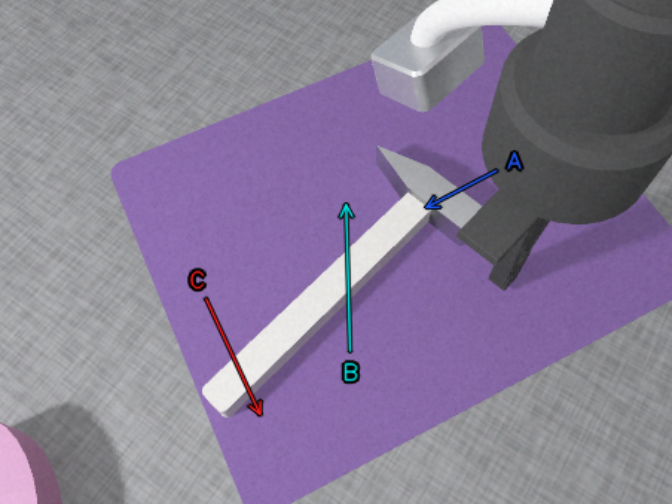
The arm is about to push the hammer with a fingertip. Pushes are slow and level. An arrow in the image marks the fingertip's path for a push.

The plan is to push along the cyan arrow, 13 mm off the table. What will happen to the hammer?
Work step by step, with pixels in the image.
The push goes from (350, 351) to (346, 204).
In the image, it goes mostly up.
The center of mass is at (419, 209).
The push's line passes left of the center of mass.
Pushing up, left of the center of mass, turns it clockwise.
Answer: It slides, and turns clockwise by about 50° (seen from above).
